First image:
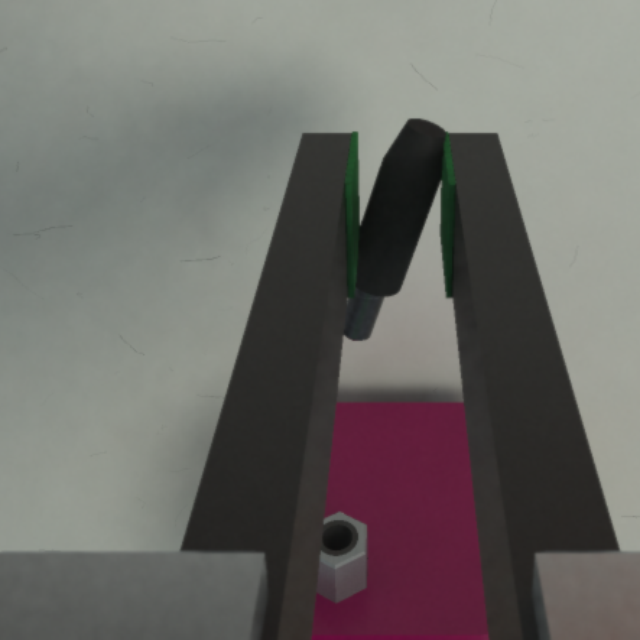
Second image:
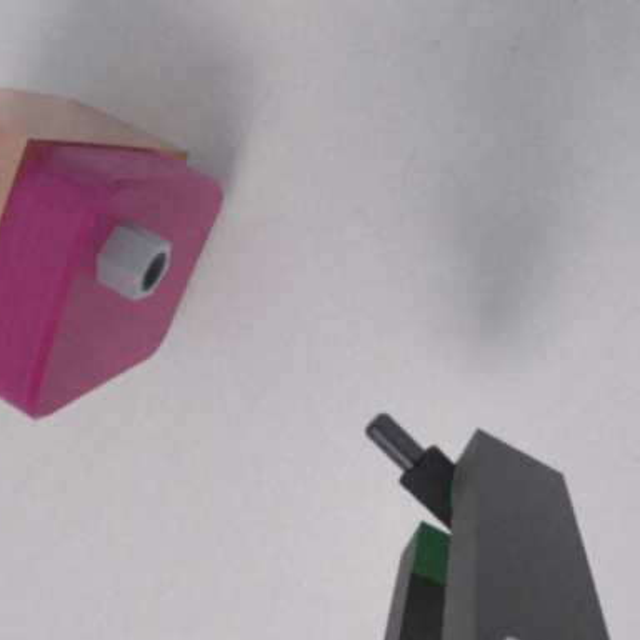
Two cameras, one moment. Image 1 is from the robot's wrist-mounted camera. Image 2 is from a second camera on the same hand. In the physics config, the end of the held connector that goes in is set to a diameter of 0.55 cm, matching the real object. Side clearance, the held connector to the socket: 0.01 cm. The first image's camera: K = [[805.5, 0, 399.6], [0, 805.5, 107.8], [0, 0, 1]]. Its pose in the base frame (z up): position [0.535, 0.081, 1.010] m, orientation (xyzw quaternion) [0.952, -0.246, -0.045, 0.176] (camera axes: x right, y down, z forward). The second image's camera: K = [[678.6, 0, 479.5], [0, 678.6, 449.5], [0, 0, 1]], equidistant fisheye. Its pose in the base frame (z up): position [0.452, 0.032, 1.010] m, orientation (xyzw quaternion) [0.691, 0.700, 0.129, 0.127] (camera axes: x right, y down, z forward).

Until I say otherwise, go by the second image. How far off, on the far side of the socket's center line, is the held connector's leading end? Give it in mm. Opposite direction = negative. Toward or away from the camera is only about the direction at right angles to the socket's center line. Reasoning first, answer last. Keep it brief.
The second image: leading end at (372, 420), socket at (153, 271)
The first image: leading end at (353, 333), socket at (337, 537)
Let g be the gap along the axis, d the offset away from the second image's camera, and s the offset downward in the second image
s ≈ 4.9 mm
In the second image it looks 44.3 mm out along the axis: 0.93 g + 0.36 d - 0.01 s = 44.3
In the first image it looks 29.3 mm out along the axis: 0.66 g + 0.68 d - 0.32 s = 29.3
Solving: g = 48.2 mm, d = -1.4 mm
Final answer: -1.4
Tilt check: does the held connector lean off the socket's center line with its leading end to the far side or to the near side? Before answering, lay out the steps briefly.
If it were straight, the held connector would be seen about 91° from end-on
It's seen about 97° from end-on
Its tail end leans 97 - 91 = 6° to the far side, so its leading end points to the near side
Final answer: Near side
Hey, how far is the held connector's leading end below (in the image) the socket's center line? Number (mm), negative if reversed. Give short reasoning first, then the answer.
Leading end at (372, 420), socket at (153, 271)
Gap along the axis ≈ 47.9 mm
Pushed straight in, it lands at (139, 295)
Its miss has a component of 27.5 px toward the bottom of the picture
Scale that way ≈ 5.65 px/mm
Offset = 27.5 / 5.65 = 4.9 mm
Final answer: +4.9
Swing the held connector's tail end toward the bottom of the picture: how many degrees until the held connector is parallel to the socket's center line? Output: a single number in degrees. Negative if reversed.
-17
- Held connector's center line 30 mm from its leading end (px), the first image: (409, 175)
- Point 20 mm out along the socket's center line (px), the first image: (334, 454)
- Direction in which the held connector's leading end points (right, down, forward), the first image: [-0.30, 0.89, 0.34]
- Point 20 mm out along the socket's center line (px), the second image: (246, 321)
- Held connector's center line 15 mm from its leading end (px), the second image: (432, 479)
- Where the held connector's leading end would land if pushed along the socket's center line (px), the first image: (359, 549)
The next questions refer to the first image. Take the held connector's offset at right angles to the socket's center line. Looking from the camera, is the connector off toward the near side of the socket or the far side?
Near side
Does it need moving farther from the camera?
Yes.
